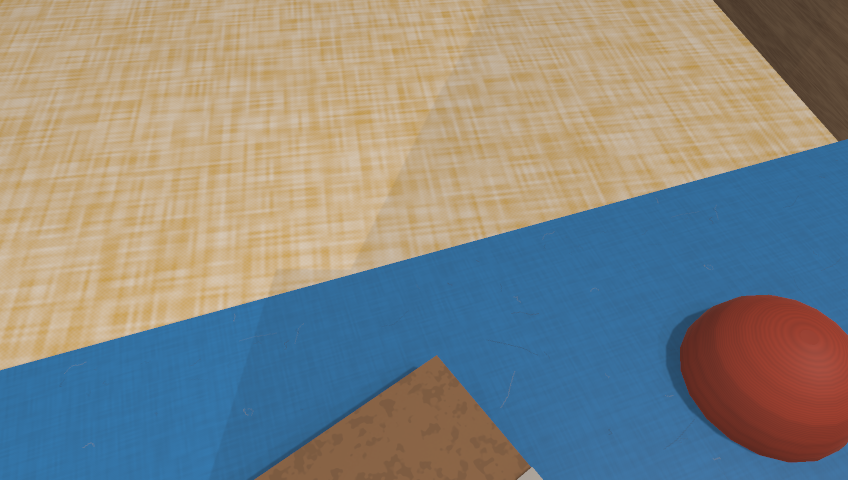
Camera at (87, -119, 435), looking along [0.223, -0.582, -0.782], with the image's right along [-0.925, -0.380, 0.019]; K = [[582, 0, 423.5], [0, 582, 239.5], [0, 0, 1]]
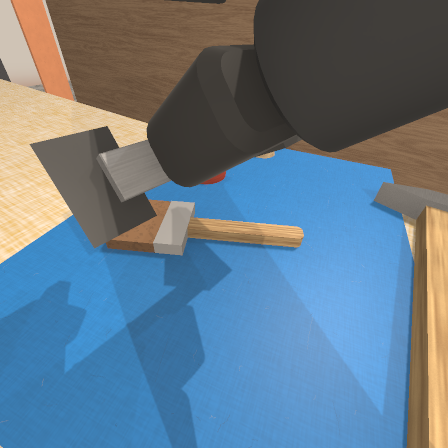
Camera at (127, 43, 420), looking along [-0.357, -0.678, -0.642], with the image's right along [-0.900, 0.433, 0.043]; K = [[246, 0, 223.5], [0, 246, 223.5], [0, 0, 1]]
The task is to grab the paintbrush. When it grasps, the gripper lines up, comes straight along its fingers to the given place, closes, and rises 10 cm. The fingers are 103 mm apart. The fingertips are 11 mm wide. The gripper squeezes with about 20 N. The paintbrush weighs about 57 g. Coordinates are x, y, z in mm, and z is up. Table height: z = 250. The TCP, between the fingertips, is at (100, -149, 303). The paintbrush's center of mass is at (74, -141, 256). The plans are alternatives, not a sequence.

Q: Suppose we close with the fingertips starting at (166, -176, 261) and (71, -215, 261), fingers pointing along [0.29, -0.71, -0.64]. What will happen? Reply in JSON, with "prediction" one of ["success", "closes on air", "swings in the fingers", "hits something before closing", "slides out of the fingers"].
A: {"prediction": "slides out of the fingers"}

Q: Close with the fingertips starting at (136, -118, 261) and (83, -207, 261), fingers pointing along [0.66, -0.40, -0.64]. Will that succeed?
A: Yes
